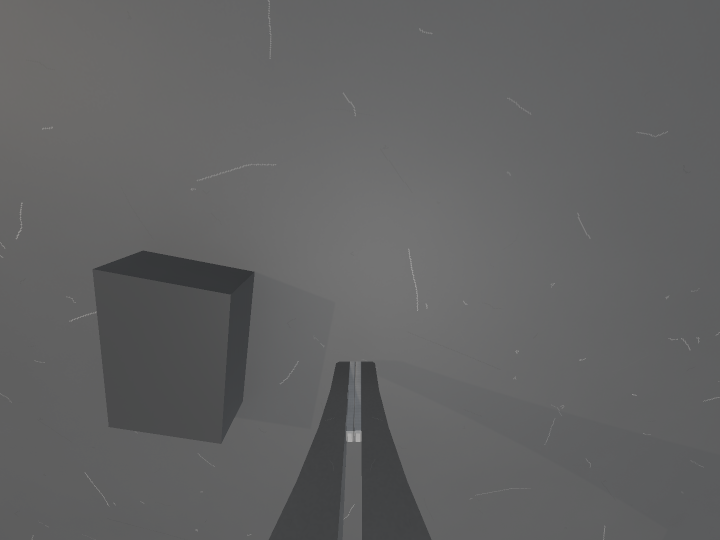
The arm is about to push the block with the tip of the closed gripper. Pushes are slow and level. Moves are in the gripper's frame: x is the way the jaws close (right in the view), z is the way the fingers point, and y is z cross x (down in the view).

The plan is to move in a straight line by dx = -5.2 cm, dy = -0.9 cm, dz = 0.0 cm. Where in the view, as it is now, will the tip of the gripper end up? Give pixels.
(216, 346)

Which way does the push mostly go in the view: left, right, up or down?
left

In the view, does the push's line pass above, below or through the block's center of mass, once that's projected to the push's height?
Through it

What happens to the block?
It slides along with almost no turn.
